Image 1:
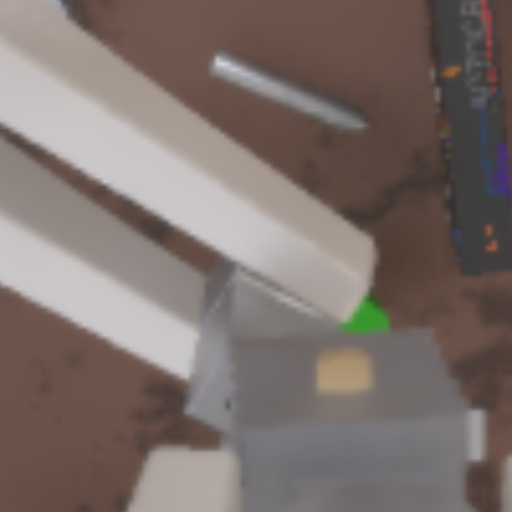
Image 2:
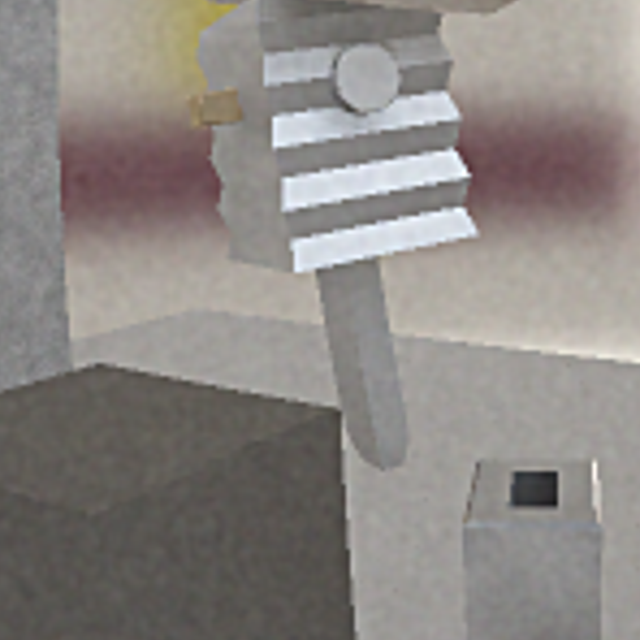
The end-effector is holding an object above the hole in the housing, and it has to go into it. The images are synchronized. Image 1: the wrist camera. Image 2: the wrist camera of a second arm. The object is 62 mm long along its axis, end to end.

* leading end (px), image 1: [315, 337]
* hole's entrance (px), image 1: [263, 411]
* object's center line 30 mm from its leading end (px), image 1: [347, 462]
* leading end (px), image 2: [381, 461]
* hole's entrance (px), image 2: [534, 488]
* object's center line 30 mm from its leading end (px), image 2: [317, 81]
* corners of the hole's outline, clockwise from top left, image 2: [513, 471], [558, 471], [557, 507], [508, 507]
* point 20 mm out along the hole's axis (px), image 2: [533, 238]
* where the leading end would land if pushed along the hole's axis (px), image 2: [383, 487]
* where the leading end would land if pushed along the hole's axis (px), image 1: [315, 327]
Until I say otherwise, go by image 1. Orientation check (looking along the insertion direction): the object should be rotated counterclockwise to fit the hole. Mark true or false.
False
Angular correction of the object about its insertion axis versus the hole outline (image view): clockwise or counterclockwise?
clockwise
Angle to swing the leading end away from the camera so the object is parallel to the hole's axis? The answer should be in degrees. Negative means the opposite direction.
-7.1
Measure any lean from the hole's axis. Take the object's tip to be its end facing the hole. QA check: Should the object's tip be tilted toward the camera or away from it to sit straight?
The tip should be tilted 7.1° toward the camera.
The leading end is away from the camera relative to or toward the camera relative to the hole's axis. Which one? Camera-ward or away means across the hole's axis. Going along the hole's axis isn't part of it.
toward
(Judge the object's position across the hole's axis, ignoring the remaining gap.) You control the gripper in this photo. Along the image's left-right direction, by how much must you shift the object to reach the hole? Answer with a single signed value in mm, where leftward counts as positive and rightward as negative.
+5 mm
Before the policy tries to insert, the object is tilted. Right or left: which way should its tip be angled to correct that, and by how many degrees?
Right, 4.5 degrees
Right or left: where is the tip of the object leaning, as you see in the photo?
left
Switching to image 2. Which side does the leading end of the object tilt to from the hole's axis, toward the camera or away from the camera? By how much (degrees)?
toward, 1.5 degrees
